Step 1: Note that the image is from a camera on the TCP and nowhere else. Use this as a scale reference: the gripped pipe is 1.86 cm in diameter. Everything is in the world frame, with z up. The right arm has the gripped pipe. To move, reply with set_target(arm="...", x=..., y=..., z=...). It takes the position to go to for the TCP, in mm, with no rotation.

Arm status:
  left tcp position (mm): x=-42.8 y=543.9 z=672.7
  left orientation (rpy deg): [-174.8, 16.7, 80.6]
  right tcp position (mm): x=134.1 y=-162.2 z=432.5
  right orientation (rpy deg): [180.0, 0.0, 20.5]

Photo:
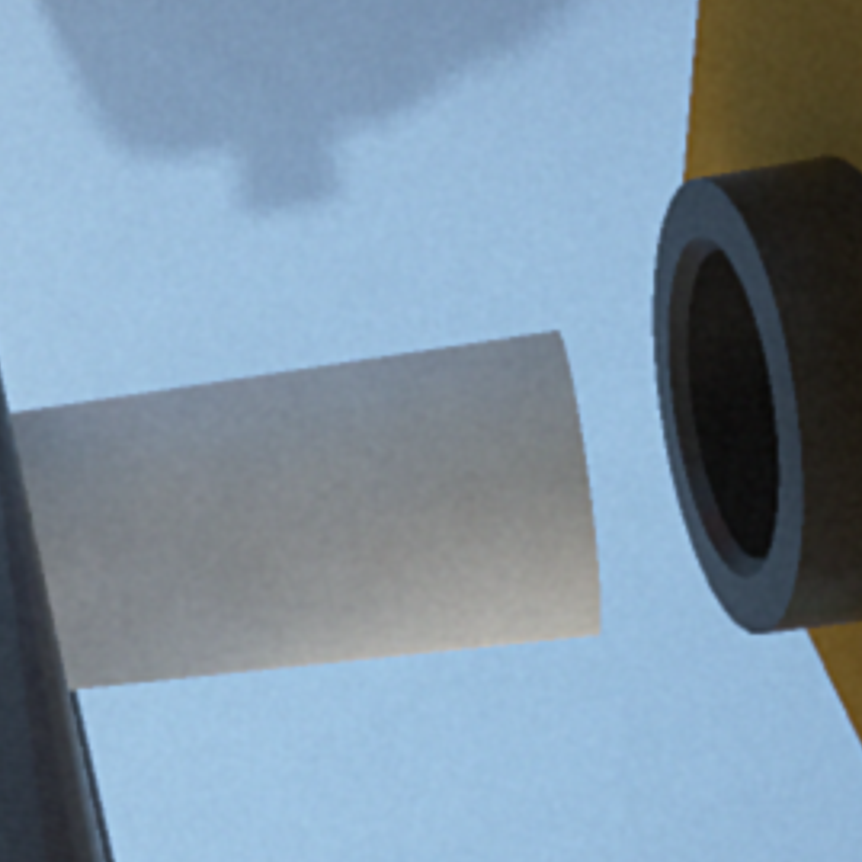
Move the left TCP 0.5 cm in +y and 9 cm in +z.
set_target(arm="left", x=-42.8, y=548.9, z=762.7)
